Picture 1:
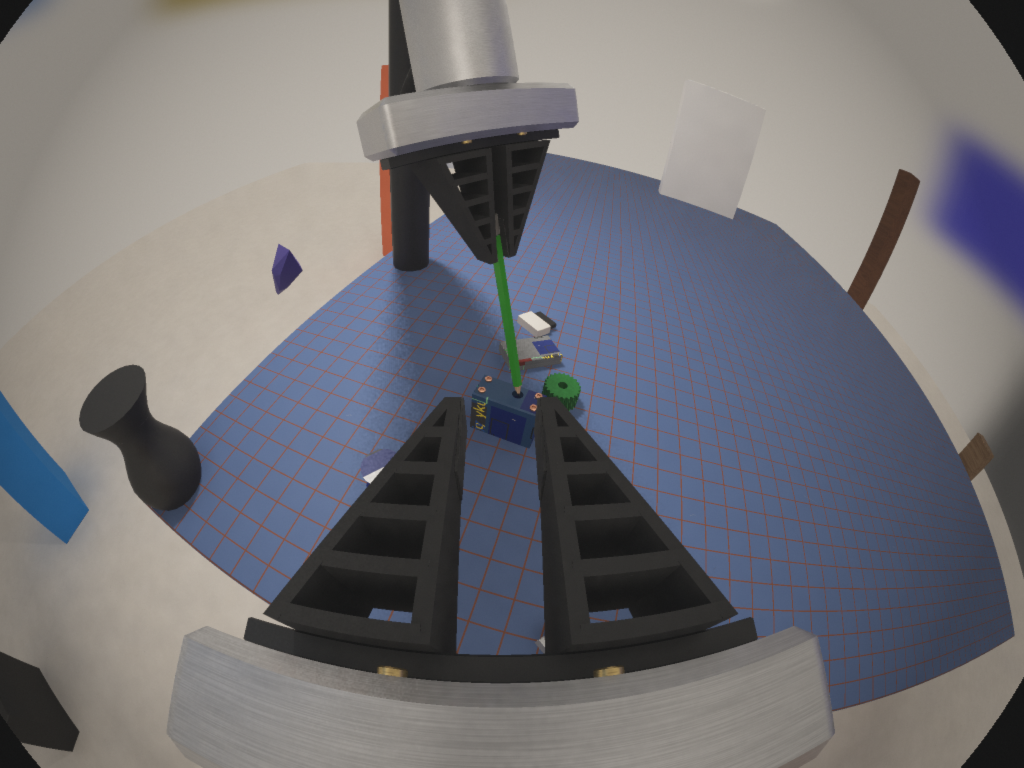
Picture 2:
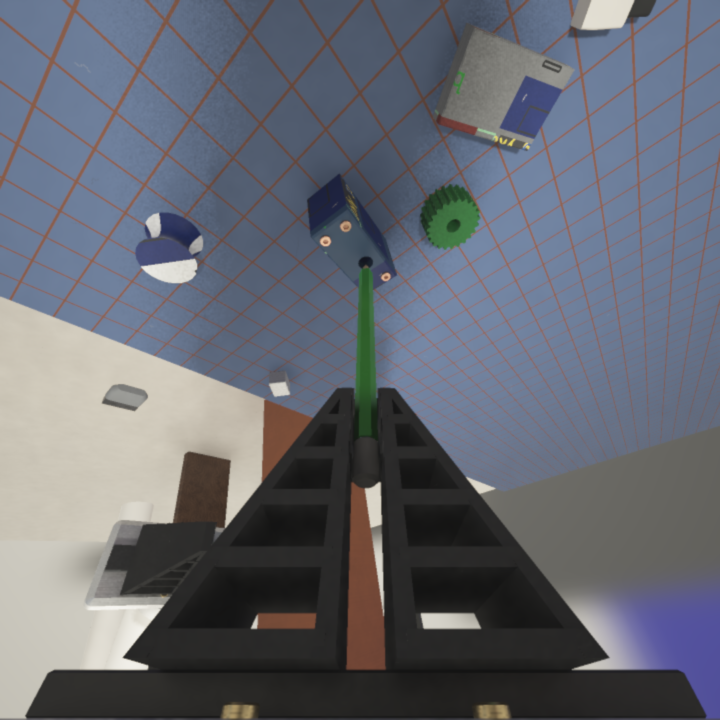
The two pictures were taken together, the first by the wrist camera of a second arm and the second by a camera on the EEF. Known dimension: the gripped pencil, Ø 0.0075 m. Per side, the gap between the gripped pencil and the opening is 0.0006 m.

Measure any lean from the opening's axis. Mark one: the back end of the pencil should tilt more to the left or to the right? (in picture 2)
right
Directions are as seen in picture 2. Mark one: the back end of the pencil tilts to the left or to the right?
left
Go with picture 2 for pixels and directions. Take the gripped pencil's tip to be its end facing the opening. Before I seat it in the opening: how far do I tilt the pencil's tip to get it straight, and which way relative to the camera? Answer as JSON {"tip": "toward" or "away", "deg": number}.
{"tip": "toward", "deg": 13.9}
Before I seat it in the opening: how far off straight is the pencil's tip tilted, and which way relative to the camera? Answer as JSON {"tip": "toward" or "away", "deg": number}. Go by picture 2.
{"tip": "away", "deg": 13.9}
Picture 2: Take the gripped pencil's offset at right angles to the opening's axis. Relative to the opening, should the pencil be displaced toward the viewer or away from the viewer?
Toward the viewer
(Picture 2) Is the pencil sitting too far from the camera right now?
Yes
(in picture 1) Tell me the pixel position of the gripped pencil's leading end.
(518, 395)
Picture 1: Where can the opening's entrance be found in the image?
(517, 394)
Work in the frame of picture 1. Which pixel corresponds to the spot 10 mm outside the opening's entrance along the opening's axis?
(519, 384)
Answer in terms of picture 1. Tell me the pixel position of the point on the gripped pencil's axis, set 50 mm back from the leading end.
(510, 339)
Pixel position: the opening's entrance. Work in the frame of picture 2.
(365, 262)
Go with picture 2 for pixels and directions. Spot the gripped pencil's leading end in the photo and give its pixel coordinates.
(365, 265)
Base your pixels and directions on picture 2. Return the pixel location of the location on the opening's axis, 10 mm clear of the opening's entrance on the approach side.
(368, 273)
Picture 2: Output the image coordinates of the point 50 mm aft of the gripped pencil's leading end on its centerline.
(365, 311)
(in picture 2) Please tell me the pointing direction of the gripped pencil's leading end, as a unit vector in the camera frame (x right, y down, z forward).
[0.00, -0.68, 0.74]
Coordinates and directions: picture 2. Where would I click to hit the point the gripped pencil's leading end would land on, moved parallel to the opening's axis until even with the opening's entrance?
(365, 264)
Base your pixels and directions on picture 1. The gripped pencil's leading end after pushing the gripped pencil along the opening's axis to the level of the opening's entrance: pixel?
(518, 395)
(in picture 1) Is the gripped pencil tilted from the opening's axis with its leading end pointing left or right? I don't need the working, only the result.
right
